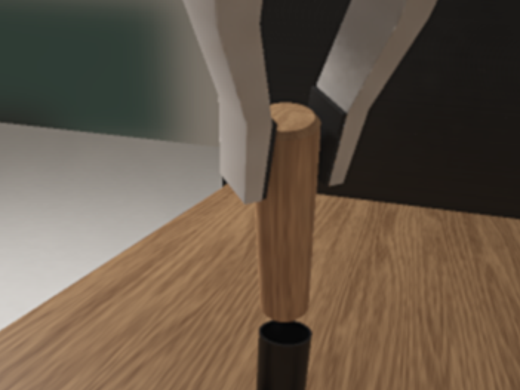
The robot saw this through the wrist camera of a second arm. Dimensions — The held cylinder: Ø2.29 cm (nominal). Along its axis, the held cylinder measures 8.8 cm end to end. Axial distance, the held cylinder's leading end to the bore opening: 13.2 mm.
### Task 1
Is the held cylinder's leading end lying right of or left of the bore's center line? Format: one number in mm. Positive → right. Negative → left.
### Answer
-1.4

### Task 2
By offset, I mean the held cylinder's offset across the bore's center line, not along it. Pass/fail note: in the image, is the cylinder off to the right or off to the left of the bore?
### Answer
Off to the left

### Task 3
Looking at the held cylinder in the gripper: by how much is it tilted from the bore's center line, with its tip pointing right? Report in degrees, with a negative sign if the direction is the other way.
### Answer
2.7

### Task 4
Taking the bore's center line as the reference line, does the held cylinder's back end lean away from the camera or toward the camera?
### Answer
Toward

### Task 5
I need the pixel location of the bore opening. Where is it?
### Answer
(285, 331)

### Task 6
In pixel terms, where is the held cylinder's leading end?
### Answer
(284, 306)

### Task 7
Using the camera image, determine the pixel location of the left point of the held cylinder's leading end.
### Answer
(264, 305)

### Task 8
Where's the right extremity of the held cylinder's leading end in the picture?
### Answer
(304, 307)

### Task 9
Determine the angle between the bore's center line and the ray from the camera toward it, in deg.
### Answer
59.9

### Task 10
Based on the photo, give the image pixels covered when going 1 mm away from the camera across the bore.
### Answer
1.0

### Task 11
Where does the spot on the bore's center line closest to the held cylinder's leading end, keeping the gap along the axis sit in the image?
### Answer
(287, 307)

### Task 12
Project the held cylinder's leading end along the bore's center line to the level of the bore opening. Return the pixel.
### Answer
(282, 330)

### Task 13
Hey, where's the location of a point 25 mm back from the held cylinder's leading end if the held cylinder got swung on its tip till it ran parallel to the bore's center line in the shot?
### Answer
(288, 255)
